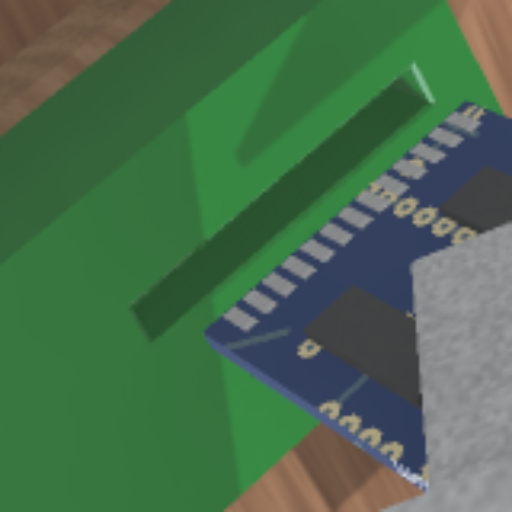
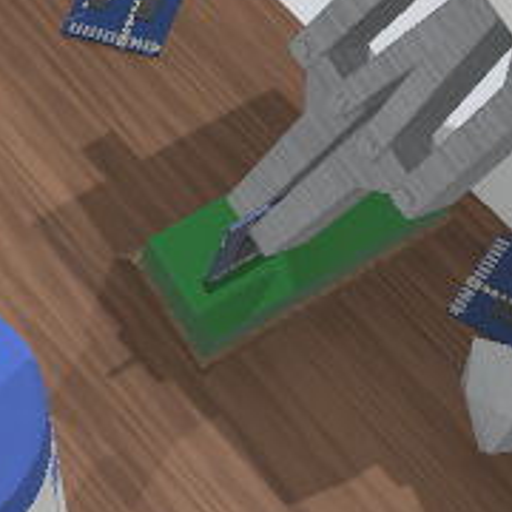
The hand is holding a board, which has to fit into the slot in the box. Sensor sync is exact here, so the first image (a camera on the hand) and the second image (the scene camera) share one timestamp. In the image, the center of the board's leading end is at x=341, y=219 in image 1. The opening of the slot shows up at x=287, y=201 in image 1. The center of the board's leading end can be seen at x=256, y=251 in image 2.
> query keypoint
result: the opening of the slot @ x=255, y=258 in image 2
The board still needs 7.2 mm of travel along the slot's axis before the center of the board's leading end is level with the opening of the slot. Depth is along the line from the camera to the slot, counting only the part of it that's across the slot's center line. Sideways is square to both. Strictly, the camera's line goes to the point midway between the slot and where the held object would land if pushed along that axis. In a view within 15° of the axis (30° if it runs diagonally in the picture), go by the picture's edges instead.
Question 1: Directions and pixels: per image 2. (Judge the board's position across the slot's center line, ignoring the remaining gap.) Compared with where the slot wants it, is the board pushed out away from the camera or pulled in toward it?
Pulled in
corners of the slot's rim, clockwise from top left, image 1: x=132, y=307, x=413, y=67, x=431, y=103, x=154, y=344
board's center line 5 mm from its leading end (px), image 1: x=376, y=237
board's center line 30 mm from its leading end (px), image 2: x=274, y=212
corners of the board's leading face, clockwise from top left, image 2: x=207, y=276, x=302, y=221, x=305, y=226, x=210, y=282
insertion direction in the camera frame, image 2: [-0.15, 0.38, 0.91]
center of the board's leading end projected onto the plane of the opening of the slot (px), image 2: x=252, y=260
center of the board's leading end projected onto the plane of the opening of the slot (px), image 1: x=294, y=194
